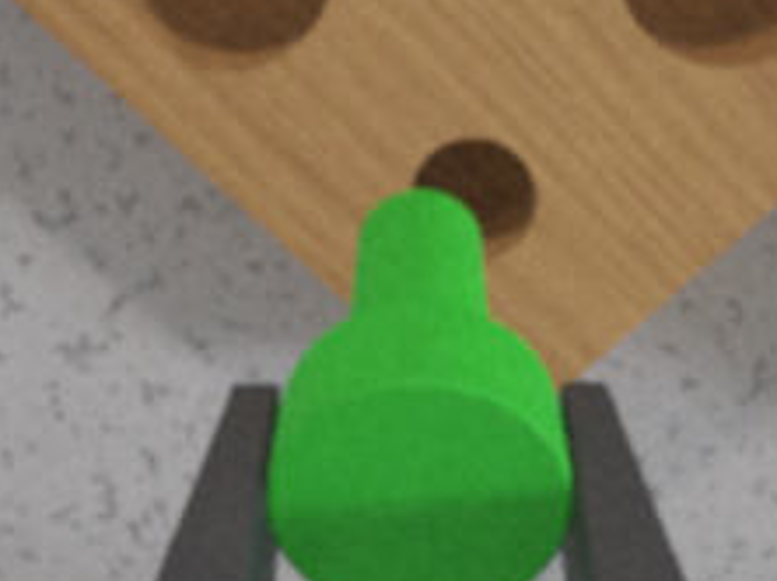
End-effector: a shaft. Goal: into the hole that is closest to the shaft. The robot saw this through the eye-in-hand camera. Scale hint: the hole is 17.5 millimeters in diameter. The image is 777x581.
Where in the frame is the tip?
(419, 247)
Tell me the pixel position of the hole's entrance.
(472, 201)
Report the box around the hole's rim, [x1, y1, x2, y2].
[409, 137, 536, 261]
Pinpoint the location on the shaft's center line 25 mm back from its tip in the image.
(419, 350)
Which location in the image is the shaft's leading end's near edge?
(421, 189)
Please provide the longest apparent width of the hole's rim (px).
128
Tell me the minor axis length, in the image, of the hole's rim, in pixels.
124
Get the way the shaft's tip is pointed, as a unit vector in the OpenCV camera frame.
[0.01, -0.55, 0.84]
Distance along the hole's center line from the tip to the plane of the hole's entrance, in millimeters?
18 mm
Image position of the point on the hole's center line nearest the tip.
(473, 240)
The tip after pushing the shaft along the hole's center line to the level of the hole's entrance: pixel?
(423, 207)
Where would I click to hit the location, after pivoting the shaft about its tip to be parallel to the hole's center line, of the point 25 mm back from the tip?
(410, 320)
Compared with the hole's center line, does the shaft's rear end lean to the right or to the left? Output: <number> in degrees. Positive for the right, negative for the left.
2.5
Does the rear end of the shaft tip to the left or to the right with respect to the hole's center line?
right
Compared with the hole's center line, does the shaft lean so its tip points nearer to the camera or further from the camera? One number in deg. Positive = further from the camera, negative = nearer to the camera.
-7.8
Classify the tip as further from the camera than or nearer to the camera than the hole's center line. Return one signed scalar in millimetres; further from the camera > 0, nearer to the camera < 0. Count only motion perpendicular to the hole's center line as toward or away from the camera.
1
